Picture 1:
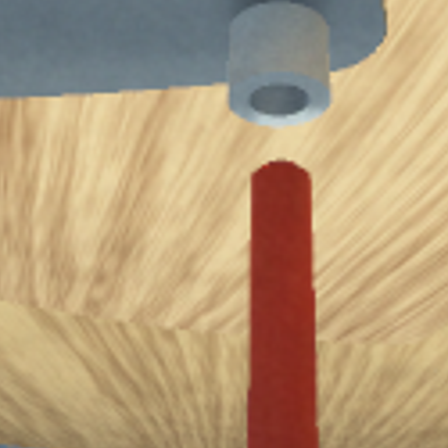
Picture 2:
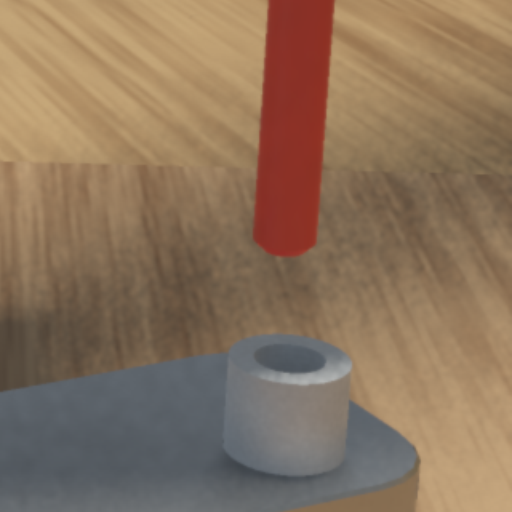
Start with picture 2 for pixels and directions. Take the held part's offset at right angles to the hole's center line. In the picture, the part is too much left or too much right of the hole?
Too much left

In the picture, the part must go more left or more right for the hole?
More right

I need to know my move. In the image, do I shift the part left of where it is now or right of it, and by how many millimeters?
Right of it, 1.5 mm

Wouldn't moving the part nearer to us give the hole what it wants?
Yes
